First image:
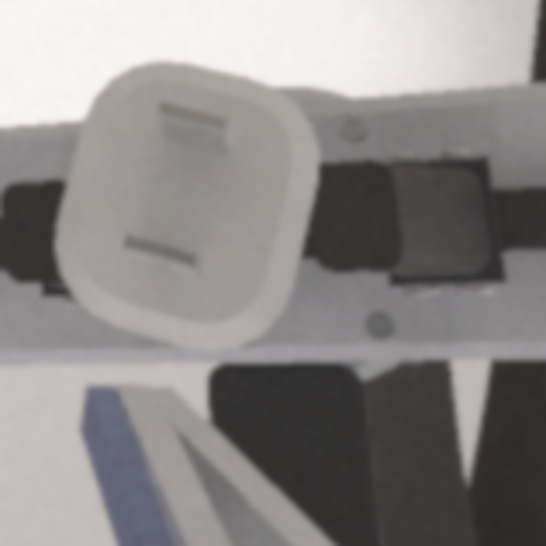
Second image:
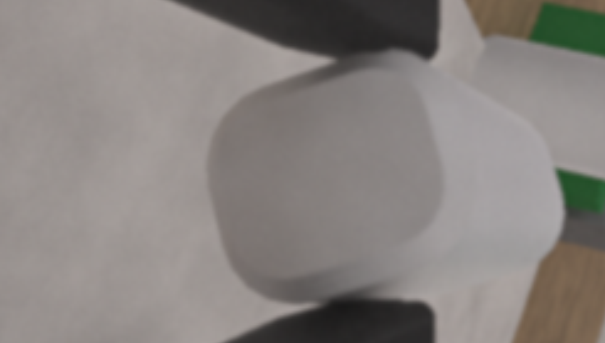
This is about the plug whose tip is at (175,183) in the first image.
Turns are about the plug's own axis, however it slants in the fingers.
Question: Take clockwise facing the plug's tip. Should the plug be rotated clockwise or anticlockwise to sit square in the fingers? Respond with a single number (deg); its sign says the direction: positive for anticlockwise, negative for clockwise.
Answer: 19
